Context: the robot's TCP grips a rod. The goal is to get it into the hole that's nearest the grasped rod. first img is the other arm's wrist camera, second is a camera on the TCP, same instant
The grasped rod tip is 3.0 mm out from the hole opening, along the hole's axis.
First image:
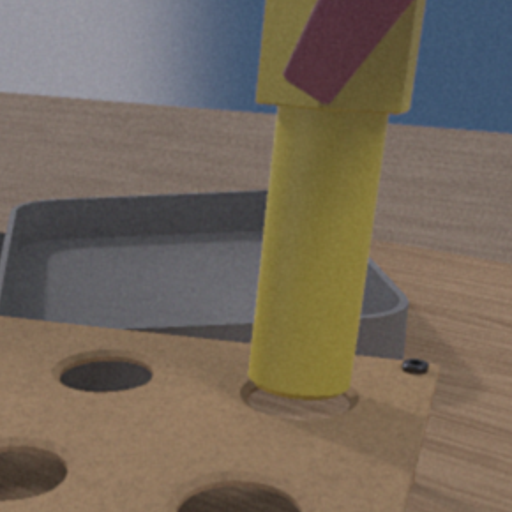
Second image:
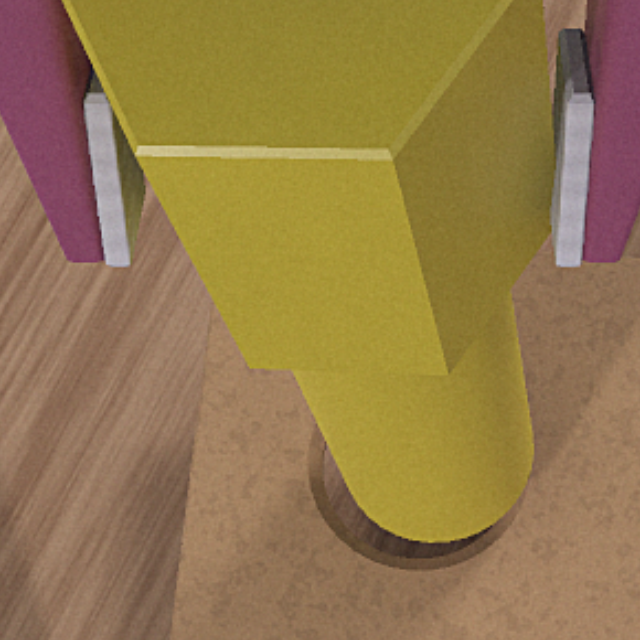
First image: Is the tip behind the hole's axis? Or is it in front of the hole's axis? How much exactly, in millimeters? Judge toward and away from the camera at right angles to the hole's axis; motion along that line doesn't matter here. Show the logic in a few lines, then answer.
The first image: tip at (297, 386), hole at (298, 394)
The second image: tip at (438, 454), hole at (419, 461)
Let g be the gap along the axis, d the offset away from the first image's camera, and s the offset to the right in the first image
s ≈ -0.3 mm
In the first image it looks 1.8 mm out along the axis: 0.91 g + 0.42 d = 1.8
In the second image it looks 2.4 mm across the axis (right is positive): -0.99 d - 0.14 s = 2.4
Solving: g = 3.1 mm, d = -2.4 mm
Final answer: In front, 2.4 mm
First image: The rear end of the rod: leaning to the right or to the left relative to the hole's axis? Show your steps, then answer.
Tip at (297, 386)
50 mm back along its center line: (325, 165)
If it were straight, that would be at (307, 169)
The difference has a component of 18.1 px to the right
At about 4.81 px/mm, that's 18.1 / 4.81 = 3.8 mm
Its rear end leans asin(3.8 / 50) = 4° that way, so its tip points to the left
Final answer: Right
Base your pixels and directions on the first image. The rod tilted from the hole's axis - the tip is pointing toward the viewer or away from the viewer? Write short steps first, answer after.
If it were straight, the rod would be seen about 66° from end-on
It's seen about 72° from end-on
Its rear end leans 72 - 66 = 6° away from the viewer, so its tip points toward the viewer
Final answer: Toward
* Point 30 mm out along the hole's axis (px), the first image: (304, 270)
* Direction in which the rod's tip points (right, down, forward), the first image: [-0.06, 0.95, 0.31]
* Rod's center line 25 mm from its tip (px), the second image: (414, 377)
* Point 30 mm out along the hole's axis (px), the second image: (421, 384)
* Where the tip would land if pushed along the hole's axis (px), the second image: (438, 461)
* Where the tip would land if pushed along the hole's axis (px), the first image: (297, 398)
